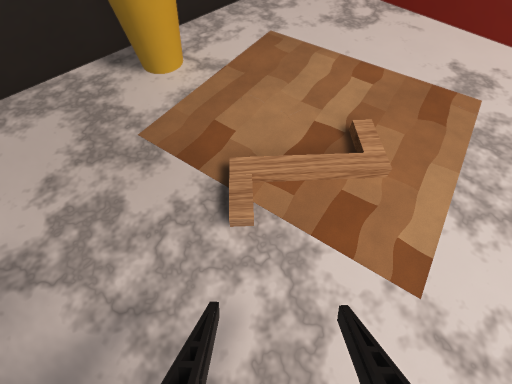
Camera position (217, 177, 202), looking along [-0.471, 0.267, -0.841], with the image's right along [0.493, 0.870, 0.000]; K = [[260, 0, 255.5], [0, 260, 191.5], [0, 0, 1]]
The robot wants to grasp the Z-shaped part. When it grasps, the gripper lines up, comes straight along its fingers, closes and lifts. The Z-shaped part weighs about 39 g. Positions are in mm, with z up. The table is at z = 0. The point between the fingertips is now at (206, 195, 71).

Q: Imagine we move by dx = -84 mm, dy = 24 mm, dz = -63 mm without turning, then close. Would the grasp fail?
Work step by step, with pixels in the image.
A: Open fingertips: (211, 212) and (276, 214)
Their height above the table: 7 mm
Way in: clear.
The fingers overlap it by 11 mm from their tips.
Width at the pads: 20 mm
Once gripped, the pads press on it head-on.
Weight: about 39 g
Center of mass: (308, 167)
The pads can hold that.
Answer: No

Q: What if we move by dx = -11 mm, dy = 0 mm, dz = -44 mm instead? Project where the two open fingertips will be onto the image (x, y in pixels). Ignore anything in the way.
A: (220, 304) and (308, 306)

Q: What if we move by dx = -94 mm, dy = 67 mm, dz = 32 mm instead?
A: (247, 94) and (339, 95)
